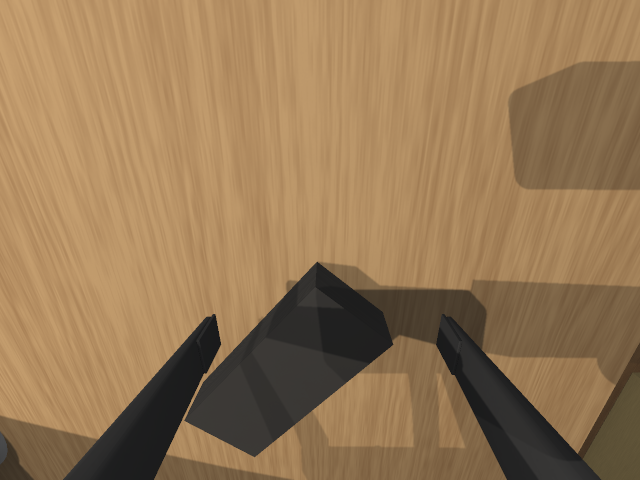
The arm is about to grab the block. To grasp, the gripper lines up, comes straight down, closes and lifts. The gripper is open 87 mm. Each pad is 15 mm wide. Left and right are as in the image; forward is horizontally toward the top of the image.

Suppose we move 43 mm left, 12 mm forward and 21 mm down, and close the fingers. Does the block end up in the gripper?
No
